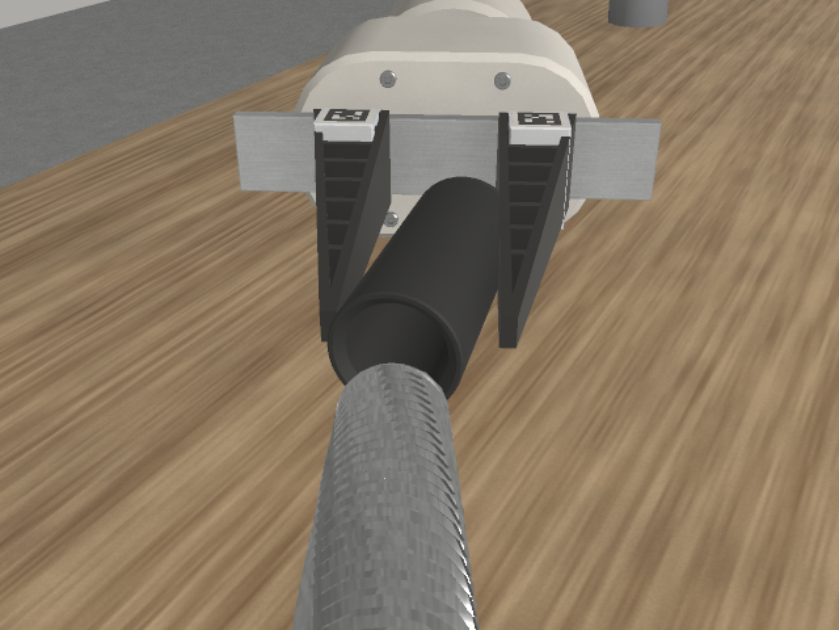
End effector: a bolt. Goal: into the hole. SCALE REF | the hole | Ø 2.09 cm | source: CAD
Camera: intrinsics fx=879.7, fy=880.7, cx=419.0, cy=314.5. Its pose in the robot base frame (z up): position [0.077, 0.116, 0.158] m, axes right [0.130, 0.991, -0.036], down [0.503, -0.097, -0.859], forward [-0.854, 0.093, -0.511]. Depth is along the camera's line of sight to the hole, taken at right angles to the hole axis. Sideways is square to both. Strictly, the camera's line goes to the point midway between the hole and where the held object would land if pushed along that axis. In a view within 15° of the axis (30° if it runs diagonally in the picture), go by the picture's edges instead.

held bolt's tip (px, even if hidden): [392, 414]
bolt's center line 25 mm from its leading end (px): [390, 478]
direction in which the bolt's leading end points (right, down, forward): [-0.02, -0.26, 0.96]
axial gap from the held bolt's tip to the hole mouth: 18 mm
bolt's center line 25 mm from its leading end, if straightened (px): [345, 508]
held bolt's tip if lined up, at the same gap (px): [364, 409]
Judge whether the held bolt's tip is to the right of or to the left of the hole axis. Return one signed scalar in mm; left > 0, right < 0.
-5
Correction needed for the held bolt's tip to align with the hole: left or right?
left
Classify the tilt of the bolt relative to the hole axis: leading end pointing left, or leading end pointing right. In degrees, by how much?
9° left
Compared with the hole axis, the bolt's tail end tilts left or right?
right
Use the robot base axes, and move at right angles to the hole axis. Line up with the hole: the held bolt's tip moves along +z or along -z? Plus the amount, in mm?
0 mm
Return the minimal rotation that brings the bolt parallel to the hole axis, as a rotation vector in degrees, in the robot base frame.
[6, 12, -16]
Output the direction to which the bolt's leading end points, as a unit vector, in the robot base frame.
[-0.96, 0.10, -0.27]
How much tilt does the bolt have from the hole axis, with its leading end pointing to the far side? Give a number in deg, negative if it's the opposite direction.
19
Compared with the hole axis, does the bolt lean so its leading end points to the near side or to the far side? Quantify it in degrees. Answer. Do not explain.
19° to the far side
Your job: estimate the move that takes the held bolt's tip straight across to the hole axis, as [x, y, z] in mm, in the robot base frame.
[-1.9, -4.7, 0.3]
